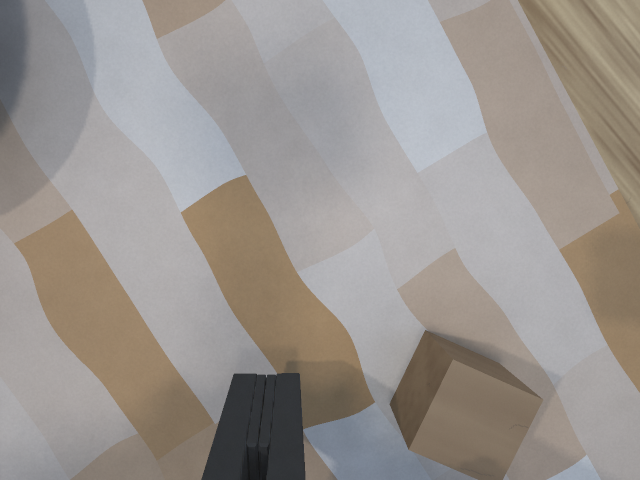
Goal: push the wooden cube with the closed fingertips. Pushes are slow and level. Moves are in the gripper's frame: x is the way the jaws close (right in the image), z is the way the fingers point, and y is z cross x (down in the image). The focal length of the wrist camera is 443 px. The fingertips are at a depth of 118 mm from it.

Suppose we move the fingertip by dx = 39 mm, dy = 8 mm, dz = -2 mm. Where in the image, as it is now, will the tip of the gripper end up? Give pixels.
(413, 431)

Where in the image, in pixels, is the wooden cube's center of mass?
(458, 402)

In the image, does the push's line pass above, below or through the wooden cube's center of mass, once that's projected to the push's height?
Below it

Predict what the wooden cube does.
It slides, and turns counterclockwise by about 25° (seen from above).

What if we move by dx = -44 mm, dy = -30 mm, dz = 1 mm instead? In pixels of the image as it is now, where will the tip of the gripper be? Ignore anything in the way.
(80, 303)
